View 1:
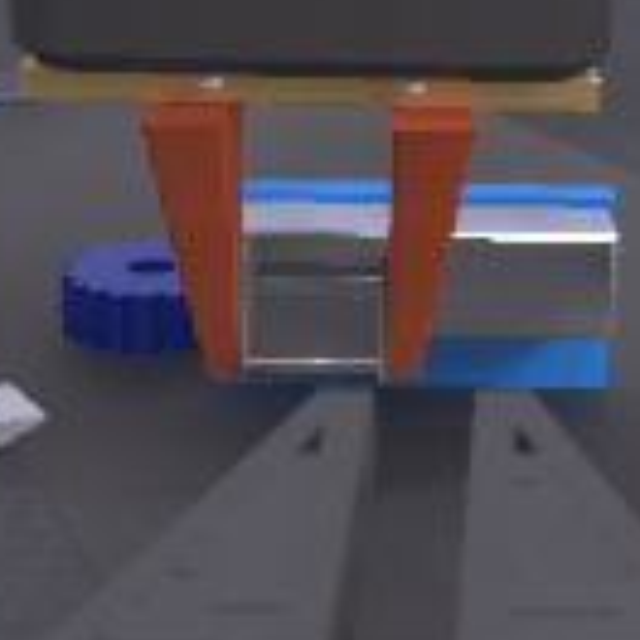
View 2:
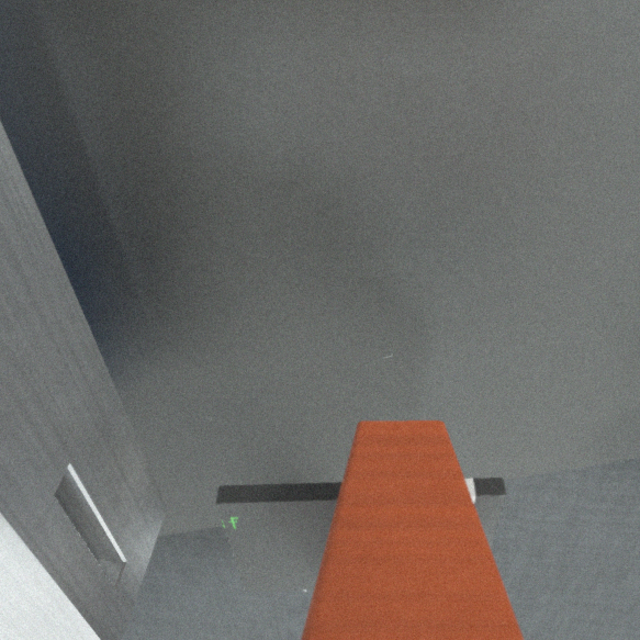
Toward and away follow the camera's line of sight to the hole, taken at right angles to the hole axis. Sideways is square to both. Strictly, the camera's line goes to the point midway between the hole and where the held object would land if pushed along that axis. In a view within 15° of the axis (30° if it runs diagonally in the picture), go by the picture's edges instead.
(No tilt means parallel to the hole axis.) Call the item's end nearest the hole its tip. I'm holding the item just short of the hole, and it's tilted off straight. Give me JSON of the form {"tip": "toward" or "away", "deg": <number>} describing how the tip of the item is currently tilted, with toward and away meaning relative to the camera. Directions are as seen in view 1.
{"tip": "toward", "deg": 6}

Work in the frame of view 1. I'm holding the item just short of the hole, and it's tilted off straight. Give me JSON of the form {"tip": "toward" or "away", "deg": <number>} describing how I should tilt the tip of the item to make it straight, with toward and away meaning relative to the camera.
{"tip": "away", "deg": 6}

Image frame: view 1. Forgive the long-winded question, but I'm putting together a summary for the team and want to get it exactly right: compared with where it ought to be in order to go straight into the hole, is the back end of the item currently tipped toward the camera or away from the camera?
Away
